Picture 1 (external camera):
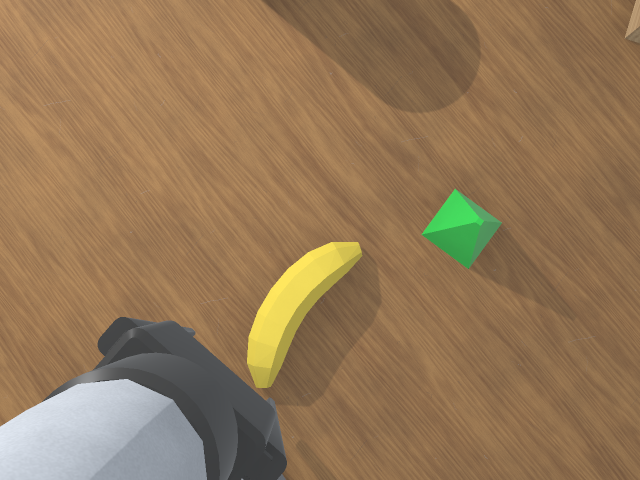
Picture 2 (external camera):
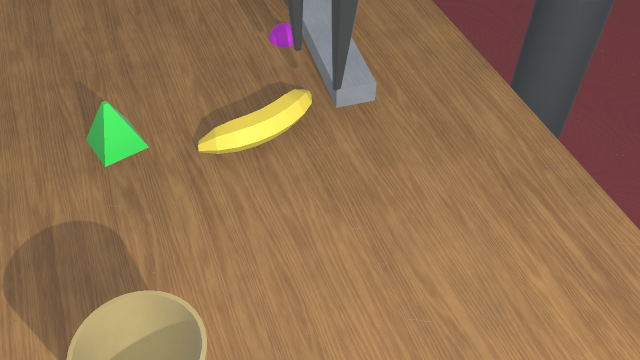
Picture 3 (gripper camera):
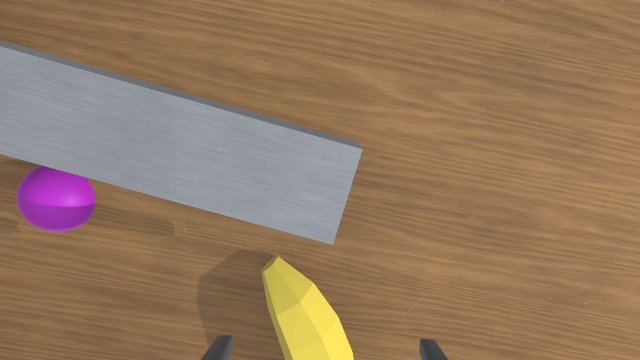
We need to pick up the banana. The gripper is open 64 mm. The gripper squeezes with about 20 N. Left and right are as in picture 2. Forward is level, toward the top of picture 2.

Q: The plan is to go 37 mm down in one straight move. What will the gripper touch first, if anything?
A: Nothing
